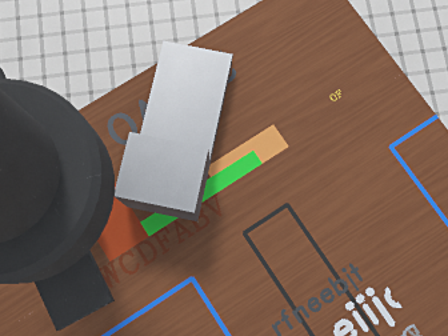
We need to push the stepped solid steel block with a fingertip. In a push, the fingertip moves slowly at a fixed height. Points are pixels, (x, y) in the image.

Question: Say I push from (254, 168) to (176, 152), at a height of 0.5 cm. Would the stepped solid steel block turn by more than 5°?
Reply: No
